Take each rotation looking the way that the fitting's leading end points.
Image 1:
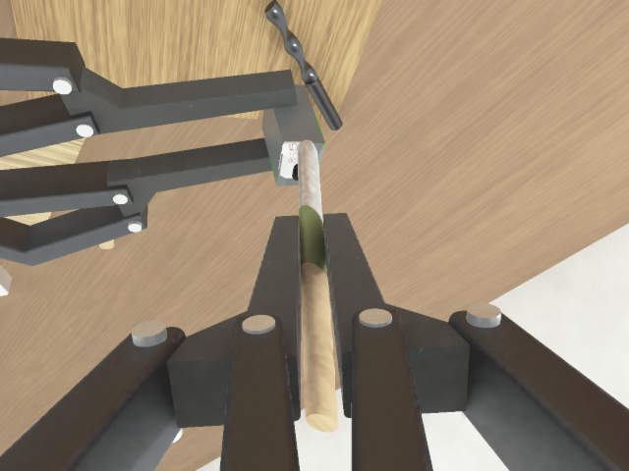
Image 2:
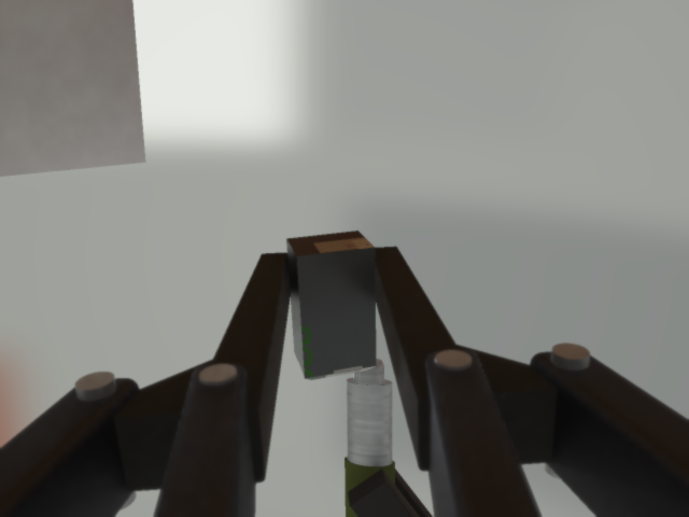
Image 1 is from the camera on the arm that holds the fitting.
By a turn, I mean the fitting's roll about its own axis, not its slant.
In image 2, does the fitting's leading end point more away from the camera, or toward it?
Toward
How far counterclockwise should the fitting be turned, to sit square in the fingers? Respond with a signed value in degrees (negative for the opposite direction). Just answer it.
-16
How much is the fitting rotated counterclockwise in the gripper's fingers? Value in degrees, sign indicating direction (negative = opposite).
+16
